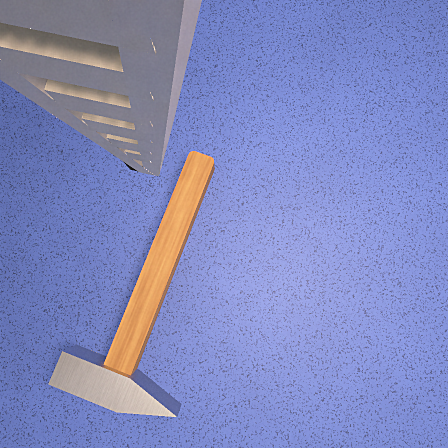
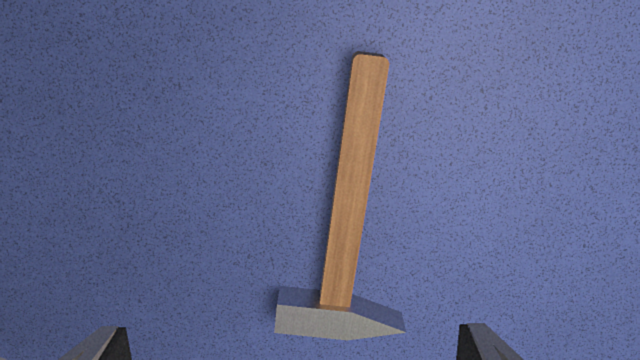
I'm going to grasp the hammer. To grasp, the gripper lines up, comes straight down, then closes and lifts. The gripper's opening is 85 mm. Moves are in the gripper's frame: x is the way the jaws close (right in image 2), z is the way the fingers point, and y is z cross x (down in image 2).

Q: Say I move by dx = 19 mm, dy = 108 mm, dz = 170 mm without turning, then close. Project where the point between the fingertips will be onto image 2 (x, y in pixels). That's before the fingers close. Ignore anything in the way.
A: (344, 307)

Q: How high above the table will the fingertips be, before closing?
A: 4 mm

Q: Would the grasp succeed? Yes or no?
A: No

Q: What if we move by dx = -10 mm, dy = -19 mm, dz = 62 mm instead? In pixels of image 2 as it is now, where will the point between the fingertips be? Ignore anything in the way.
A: (274, 190)

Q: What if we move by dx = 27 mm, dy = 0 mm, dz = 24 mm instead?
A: (386, 292)
